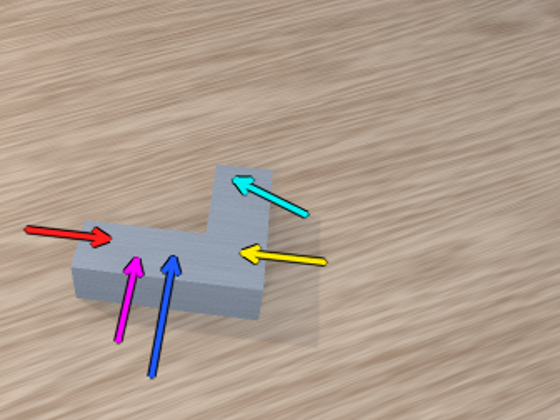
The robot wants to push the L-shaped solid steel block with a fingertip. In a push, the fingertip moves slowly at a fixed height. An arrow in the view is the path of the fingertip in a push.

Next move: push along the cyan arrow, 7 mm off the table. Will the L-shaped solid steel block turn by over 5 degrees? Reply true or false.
true
